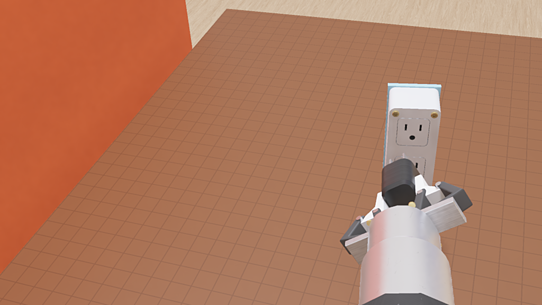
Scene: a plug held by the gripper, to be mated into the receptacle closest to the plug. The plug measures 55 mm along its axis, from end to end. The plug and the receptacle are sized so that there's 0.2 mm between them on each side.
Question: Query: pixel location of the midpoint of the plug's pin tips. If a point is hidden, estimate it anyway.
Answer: (401, 163)

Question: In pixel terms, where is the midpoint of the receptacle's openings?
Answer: (412, 132)

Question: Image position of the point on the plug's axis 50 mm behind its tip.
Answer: (402, 195)

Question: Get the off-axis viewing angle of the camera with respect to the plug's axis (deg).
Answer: 31.3 deg

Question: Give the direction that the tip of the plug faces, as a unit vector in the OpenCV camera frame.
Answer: [0.16, -0.51, 0.85]

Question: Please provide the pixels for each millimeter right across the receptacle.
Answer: 1.2

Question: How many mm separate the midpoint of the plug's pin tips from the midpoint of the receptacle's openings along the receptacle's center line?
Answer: 33.2 mm

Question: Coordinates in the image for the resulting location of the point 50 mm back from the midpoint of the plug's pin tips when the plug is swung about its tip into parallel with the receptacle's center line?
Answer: (402, 202)

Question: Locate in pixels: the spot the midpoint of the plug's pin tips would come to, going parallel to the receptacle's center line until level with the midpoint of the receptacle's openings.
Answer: (400, 140)

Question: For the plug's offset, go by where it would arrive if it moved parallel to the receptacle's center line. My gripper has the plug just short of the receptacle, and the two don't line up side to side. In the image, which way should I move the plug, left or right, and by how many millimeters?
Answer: Right, 10.6 mm

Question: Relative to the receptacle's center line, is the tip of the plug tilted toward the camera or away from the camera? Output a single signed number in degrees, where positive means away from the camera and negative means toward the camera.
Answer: 7.2

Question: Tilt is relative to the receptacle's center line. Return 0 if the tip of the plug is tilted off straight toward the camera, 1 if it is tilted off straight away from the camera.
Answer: 1

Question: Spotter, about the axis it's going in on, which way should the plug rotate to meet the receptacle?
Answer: Clockwise

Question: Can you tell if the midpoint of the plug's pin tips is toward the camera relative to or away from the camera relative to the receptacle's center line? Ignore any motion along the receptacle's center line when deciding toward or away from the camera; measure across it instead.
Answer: Away
